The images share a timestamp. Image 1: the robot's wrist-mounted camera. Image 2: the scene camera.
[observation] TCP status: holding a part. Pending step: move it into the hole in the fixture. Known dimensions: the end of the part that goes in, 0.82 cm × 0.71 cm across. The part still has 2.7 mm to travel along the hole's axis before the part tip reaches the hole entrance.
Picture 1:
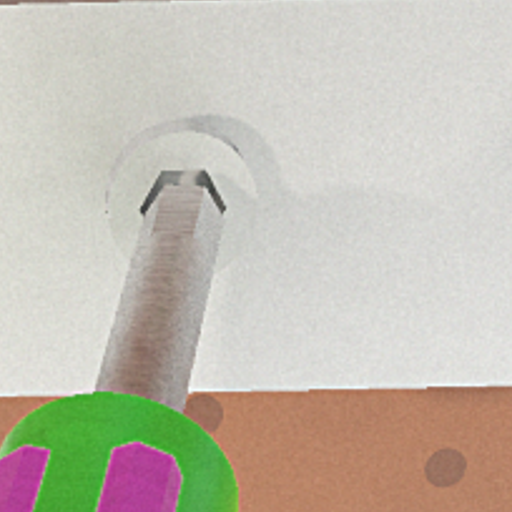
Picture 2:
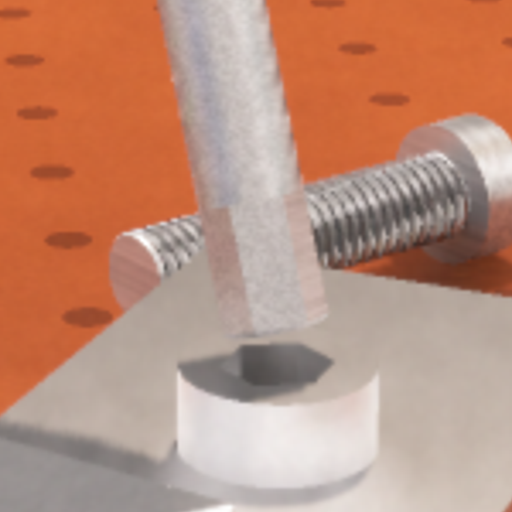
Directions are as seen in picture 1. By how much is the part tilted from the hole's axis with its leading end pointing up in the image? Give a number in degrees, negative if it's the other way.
17.8

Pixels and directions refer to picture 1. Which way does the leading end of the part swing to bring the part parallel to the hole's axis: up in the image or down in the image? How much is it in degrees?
Down, 17.8°

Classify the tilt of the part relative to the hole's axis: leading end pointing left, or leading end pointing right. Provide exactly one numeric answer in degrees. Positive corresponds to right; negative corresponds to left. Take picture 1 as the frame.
11.0

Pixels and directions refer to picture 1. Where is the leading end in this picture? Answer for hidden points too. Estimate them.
[184, 215]

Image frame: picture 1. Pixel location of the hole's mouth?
[182, 209]

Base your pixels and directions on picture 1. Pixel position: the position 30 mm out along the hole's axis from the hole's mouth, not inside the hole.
[210, 284]

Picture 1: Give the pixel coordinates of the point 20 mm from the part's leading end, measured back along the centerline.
[157, 325]

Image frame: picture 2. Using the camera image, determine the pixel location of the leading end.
[277, 330]

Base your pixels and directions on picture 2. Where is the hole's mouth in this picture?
[277, 363]

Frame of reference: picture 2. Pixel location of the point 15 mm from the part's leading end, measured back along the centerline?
[238, 134]

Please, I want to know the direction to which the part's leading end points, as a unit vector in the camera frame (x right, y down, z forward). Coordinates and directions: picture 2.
[0.19, 0.98, -0.08]

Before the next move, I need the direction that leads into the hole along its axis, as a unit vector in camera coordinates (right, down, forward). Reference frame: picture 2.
[0.00, 0.97, 0.24]

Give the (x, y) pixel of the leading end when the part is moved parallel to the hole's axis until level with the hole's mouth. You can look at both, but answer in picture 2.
[277, 363]

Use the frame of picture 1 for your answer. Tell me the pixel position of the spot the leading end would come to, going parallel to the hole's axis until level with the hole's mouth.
[182, 209]
